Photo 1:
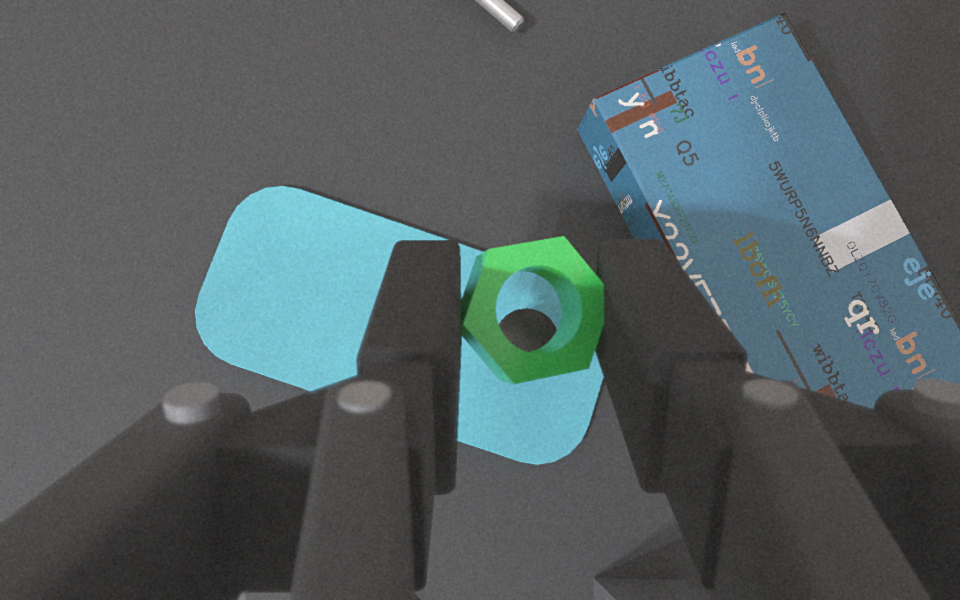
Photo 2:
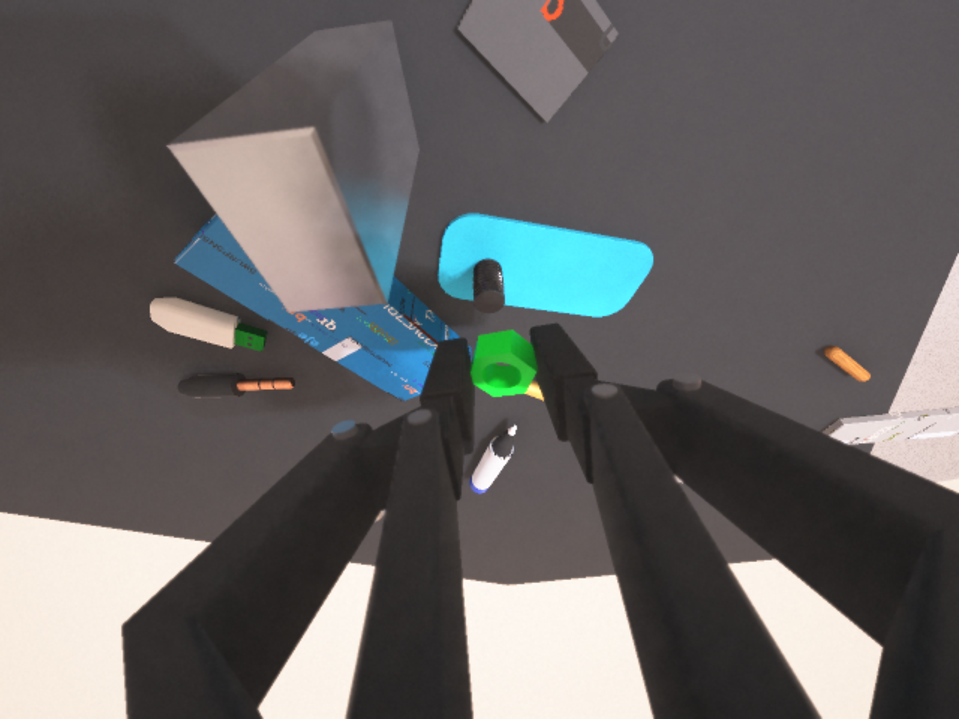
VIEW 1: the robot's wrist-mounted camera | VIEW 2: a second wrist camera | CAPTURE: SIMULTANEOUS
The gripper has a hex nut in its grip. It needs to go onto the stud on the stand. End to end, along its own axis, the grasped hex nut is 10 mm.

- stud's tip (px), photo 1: (527, 339)
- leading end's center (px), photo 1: (522, 311)
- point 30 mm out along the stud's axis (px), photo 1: (554, 319)
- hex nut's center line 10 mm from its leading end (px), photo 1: (539, 309)
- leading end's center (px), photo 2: (503, 352)
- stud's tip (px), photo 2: (489, 302)
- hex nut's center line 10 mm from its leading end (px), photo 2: (501, 375)
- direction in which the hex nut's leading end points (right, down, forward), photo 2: [0.11, -0.73, 0.68]
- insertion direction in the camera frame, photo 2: [-0.02, -0.79, 0.62]
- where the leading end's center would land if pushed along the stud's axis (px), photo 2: (499, 305)
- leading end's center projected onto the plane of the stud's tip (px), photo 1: (507, 328)

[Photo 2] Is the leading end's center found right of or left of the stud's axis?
right

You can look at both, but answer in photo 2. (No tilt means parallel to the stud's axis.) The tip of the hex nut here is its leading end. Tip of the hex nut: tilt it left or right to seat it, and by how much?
Left by 7°

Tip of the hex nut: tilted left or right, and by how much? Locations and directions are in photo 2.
Right by 7°

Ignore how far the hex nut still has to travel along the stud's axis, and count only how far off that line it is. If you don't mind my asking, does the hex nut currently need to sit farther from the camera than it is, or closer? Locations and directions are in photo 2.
closer

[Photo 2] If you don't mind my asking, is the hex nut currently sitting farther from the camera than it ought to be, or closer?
farther

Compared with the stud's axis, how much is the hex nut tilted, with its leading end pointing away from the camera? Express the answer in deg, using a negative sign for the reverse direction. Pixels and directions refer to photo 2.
5

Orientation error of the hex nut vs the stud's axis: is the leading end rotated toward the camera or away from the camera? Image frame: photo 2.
away

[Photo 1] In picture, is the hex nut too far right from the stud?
No
